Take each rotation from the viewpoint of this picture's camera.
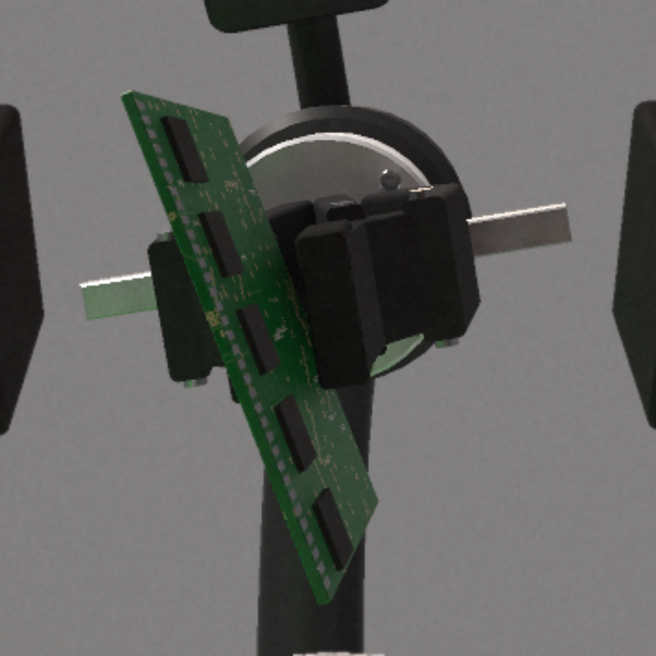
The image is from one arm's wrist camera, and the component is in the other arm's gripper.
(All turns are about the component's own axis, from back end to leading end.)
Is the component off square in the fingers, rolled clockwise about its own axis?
no
